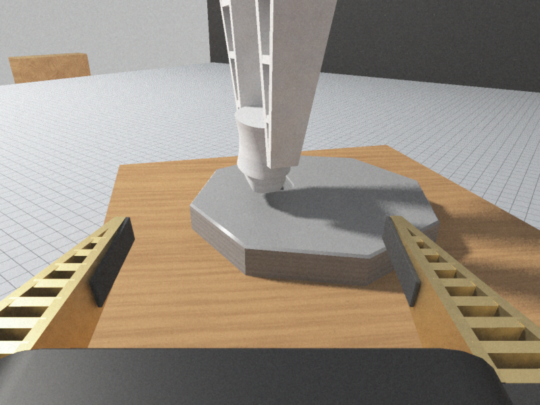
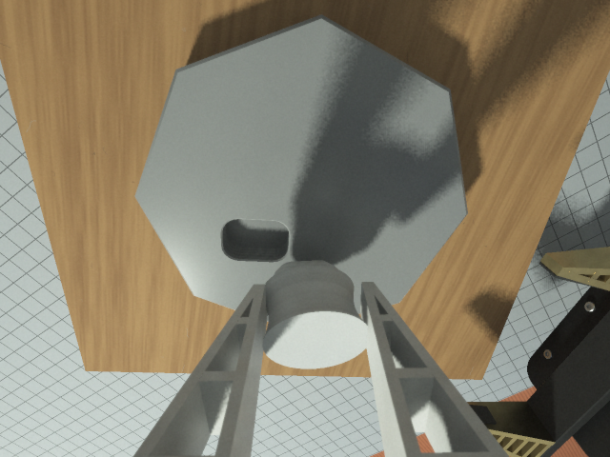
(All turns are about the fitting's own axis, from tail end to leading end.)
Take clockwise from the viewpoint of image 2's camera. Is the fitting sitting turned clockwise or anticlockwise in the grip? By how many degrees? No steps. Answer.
clockwise, 3 deg
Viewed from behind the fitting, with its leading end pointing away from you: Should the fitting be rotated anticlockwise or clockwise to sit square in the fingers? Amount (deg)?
anticlockwise, 3 deg
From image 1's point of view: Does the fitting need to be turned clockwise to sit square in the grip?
no
